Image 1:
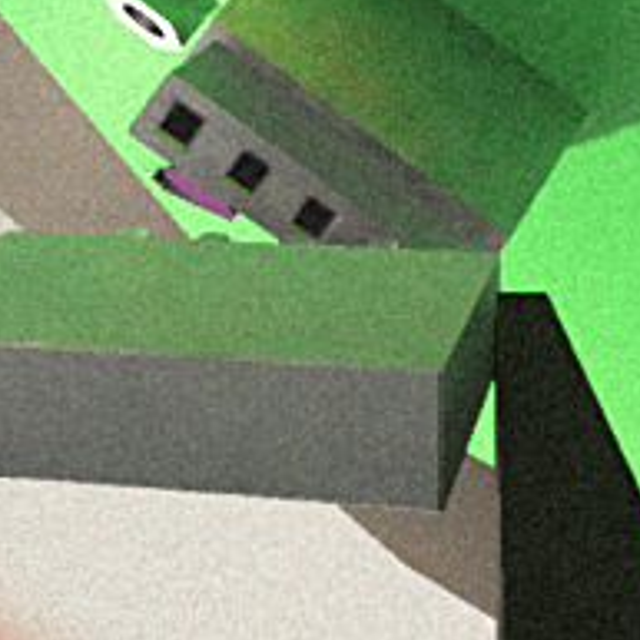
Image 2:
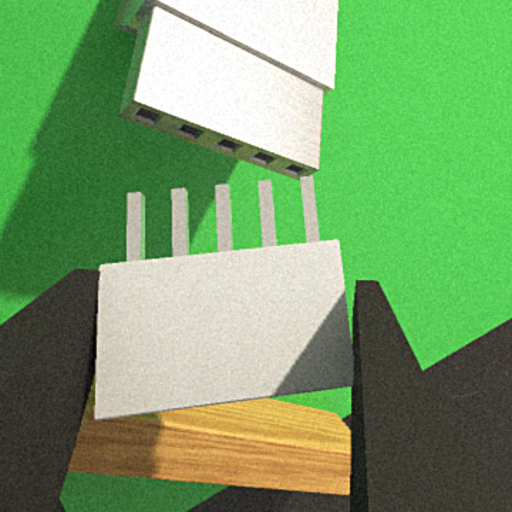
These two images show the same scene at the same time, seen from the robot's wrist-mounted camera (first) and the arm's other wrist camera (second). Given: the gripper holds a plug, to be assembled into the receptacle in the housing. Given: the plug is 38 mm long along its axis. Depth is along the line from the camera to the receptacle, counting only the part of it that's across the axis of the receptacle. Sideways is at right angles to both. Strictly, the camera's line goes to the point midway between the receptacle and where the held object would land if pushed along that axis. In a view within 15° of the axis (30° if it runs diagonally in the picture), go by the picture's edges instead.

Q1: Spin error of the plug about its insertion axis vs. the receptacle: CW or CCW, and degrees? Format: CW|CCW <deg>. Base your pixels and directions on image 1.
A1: CCW 37.4

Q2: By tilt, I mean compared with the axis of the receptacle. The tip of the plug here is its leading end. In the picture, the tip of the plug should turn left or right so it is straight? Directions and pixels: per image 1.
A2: left
